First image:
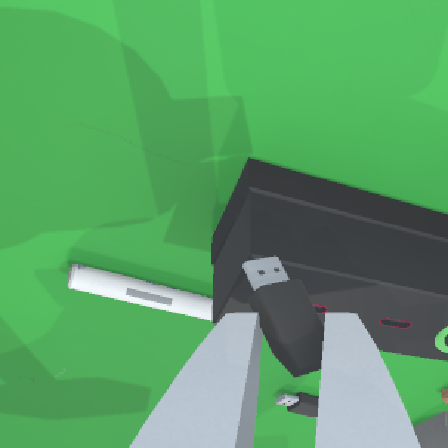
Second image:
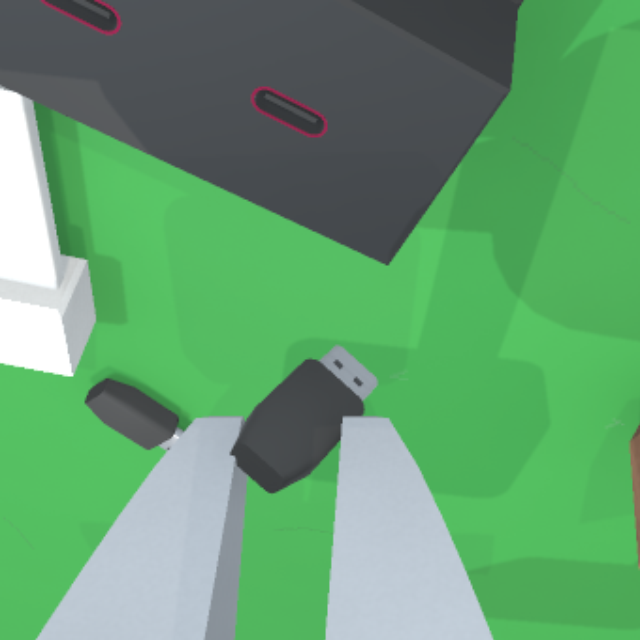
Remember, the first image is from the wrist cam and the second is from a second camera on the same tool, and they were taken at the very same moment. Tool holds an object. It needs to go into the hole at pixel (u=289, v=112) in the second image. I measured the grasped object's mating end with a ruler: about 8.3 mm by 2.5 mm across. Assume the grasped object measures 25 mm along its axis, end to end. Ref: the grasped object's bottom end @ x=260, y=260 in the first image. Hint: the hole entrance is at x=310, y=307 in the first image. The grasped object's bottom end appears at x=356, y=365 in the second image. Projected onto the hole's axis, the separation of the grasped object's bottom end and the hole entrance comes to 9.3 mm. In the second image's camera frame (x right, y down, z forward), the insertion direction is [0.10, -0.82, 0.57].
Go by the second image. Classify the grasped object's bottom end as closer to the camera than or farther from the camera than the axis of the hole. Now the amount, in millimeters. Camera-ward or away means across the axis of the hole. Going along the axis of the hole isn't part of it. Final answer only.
Farther, 31.5 mm
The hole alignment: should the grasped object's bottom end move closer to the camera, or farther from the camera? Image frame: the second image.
Closer
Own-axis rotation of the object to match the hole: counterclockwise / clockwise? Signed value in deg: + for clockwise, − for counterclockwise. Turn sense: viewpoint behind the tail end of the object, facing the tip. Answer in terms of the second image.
-1.9
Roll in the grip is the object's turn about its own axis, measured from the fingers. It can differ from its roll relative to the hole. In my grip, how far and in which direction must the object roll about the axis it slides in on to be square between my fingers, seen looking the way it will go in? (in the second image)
34.1° counterclockwise
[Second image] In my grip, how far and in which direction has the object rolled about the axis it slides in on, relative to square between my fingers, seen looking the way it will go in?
34.1° clockwise
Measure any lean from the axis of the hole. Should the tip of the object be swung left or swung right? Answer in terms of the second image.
It should be swung left.
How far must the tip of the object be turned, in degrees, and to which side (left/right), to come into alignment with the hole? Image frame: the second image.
23.7 degrees, left
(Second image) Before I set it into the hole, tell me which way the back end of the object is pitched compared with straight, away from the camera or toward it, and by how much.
Toward the camera by 7.3°
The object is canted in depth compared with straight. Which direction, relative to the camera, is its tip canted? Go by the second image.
Away from the camera
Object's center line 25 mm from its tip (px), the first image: x=312, y=367
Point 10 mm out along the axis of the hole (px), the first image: x=312, y=341
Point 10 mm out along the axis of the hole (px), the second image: x=273, y=165
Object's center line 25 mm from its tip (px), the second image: x=257, y=467
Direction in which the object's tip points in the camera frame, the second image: [0.45, -0.59, 0.67]
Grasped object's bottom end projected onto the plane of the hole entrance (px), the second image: x=365, y=318
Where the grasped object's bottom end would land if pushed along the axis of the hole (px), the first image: x=259, y=224
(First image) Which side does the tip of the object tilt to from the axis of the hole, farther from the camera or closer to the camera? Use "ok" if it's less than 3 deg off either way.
Closer
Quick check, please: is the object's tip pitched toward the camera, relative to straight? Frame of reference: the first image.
Yes
